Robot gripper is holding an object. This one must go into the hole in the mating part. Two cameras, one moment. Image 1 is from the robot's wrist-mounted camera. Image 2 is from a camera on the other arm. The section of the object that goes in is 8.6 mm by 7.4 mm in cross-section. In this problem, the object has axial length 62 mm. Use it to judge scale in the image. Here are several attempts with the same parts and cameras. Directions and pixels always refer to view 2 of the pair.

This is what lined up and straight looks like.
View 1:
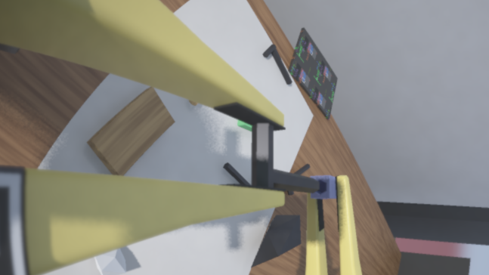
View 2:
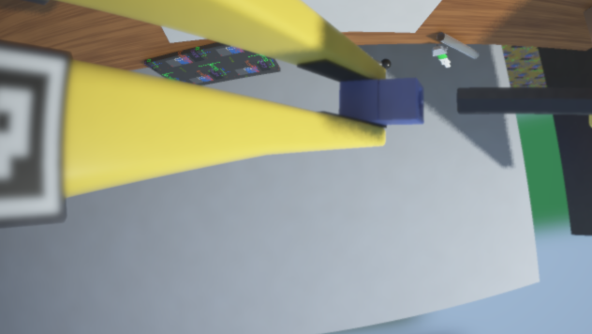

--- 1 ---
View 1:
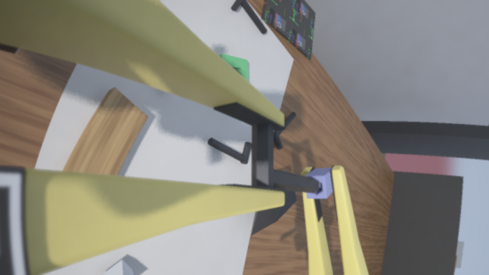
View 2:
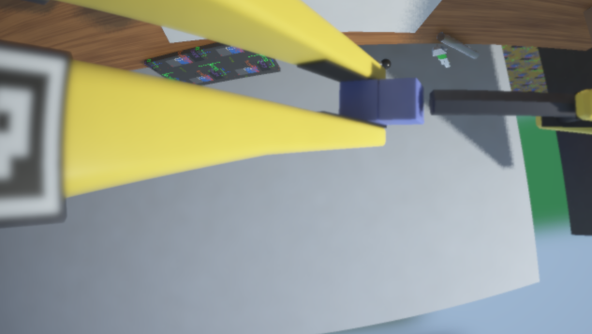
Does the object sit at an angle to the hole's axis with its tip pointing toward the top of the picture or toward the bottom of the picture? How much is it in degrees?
1° up

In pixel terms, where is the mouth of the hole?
[420, 102]

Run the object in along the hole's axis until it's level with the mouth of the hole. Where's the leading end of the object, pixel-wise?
[421, 102]

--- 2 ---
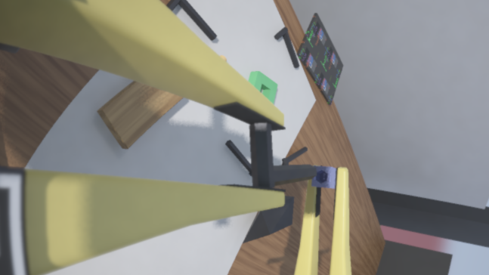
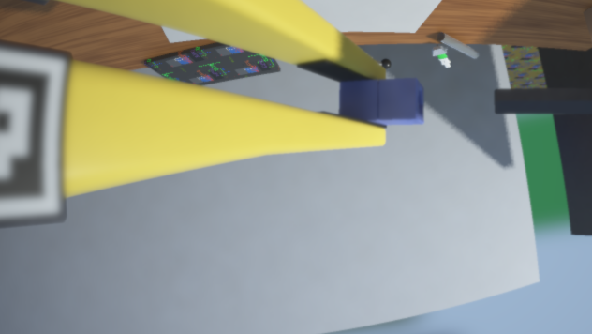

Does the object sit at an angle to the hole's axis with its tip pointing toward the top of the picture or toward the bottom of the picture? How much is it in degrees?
1° down

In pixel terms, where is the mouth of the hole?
[420, 102]

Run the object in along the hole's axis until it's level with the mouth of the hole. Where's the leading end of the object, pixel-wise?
[421, 103]

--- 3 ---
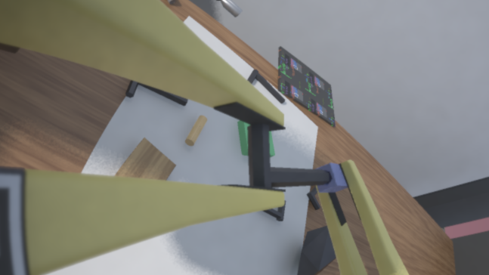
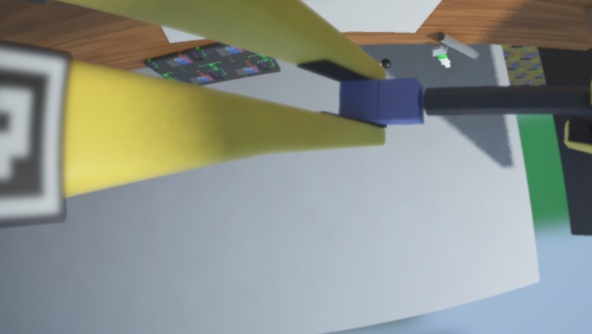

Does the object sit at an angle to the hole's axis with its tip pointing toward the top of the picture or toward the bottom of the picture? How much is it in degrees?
1° down

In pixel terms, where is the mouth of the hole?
[420, 102]

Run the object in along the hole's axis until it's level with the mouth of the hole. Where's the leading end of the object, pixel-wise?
[420, 102]

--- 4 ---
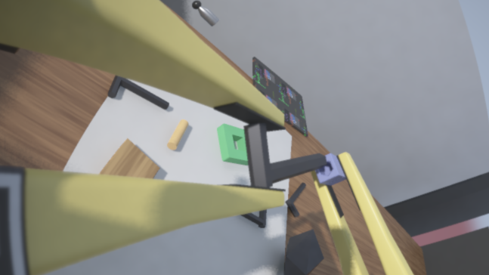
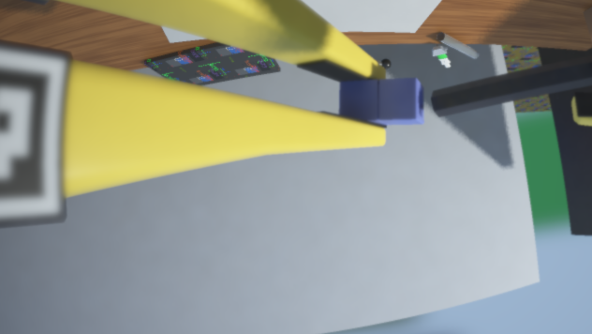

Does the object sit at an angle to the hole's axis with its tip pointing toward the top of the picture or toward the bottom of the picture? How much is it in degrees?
12° down

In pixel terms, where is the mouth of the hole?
[420, 102]

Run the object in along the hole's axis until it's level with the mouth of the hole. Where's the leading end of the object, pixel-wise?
[422, 104]
